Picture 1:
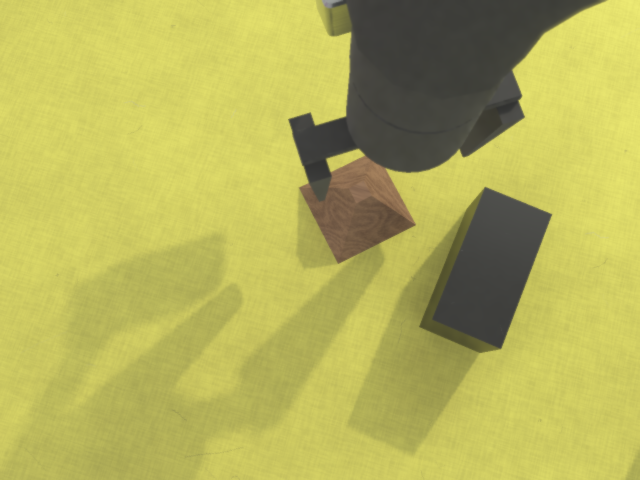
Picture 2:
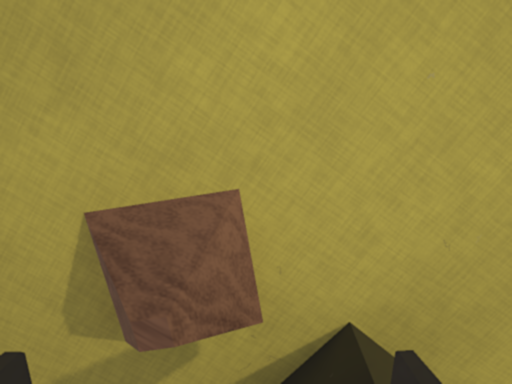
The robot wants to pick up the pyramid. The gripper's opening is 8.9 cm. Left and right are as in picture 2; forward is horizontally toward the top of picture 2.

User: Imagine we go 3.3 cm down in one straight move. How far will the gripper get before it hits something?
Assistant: All the way
